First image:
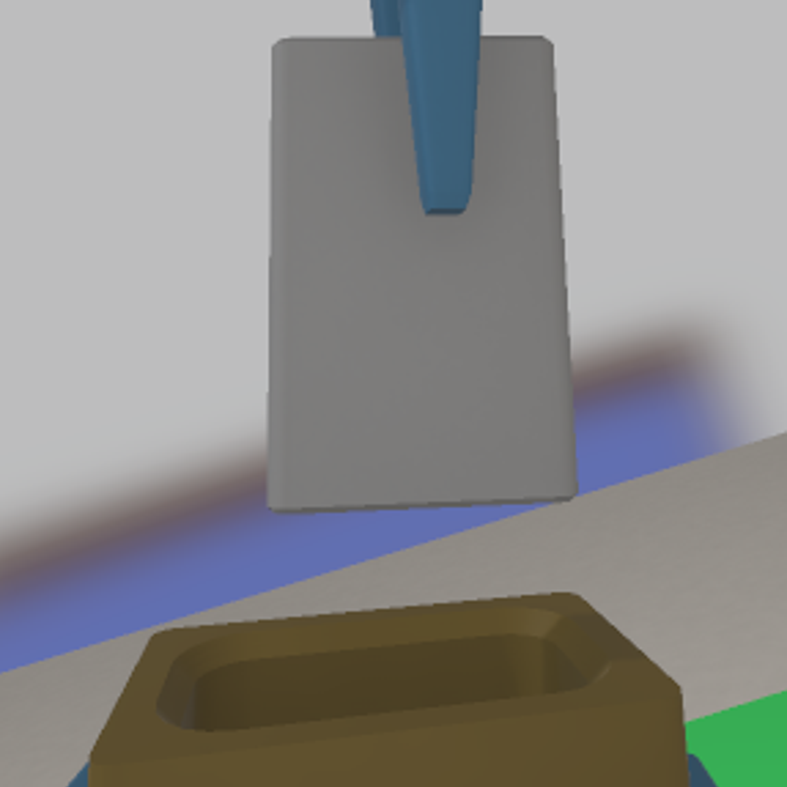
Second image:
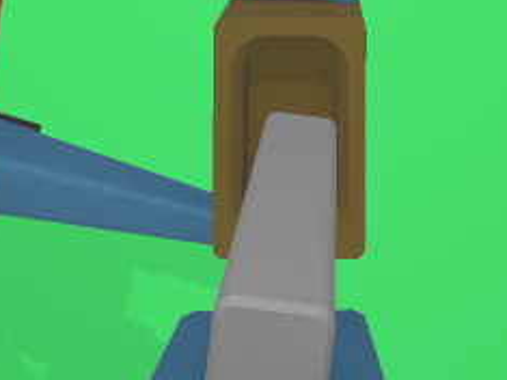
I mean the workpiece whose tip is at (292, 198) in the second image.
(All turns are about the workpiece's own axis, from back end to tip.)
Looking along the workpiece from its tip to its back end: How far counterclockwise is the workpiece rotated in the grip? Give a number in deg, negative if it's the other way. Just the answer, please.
6.5
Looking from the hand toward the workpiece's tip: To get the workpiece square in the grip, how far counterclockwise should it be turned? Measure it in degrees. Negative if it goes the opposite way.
6.5
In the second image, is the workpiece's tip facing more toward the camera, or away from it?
away
